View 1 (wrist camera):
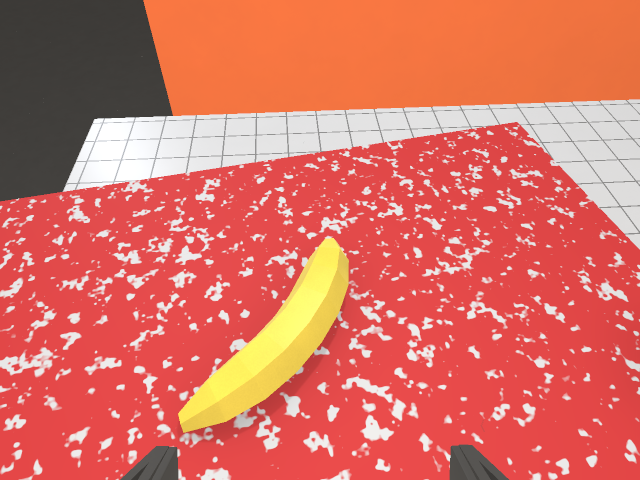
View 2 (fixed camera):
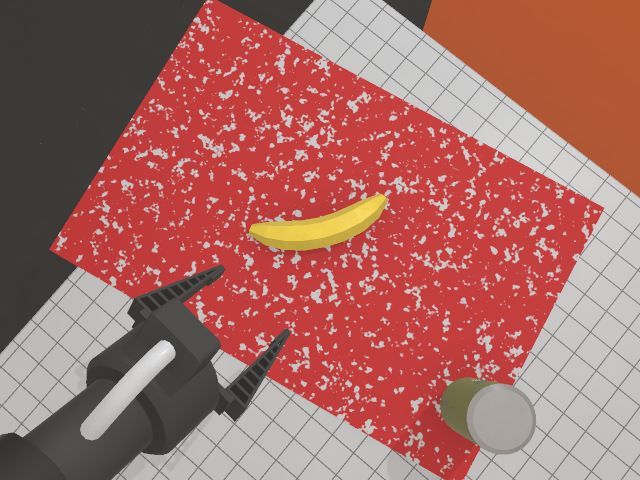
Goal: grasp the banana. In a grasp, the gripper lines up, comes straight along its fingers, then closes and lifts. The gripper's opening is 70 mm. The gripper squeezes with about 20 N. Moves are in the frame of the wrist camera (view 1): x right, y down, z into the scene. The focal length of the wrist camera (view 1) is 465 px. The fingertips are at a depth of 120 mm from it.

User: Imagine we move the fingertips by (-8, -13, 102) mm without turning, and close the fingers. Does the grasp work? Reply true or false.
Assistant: false

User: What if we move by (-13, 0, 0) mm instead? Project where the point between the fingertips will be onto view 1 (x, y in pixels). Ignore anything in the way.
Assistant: (263, 467)

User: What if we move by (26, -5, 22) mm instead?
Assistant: (400, 417)
